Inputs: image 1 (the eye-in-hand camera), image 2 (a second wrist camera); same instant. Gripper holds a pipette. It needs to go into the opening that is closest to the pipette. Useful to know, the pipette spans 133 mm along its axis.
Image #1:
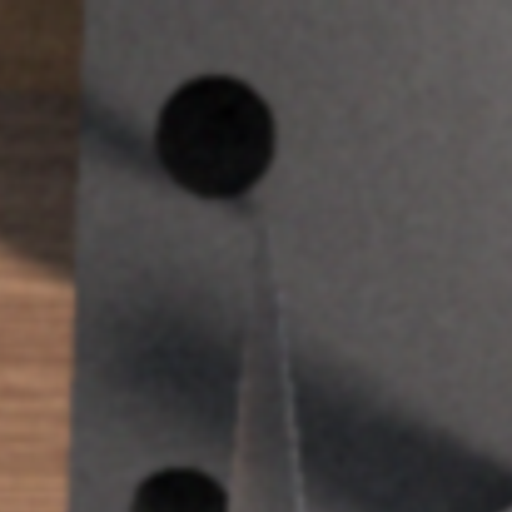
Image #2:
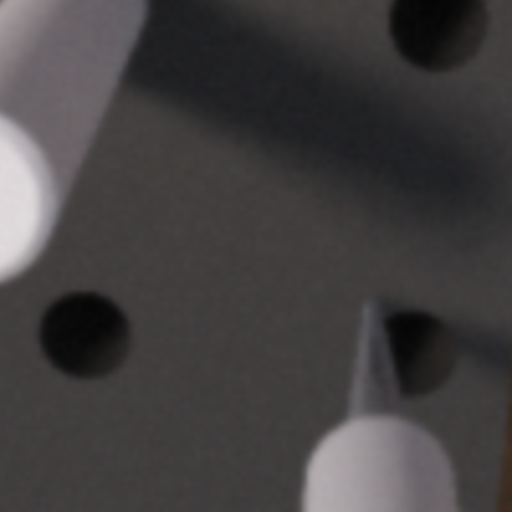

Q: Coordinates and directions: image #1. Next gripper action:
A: Move the pipette 0.4 cm left and 0.7 cm towards the camera. Then push it straight in.
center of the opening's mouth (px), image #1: [216, 138]
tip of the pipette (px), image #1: [264, 231]
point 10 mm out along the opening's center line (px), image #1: [214, 194]
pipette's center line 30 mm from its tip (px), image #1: [265, 428]
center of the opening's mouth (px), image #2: [410, 354]
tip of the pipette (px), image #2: [371, 304]
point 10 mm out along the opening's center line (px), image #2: [414, 385]
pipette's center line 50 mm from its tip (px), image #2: [378, 466]
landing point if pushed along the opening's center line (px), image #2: [371, 298]
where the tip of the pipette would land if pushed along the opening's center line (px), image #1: [264, 218]
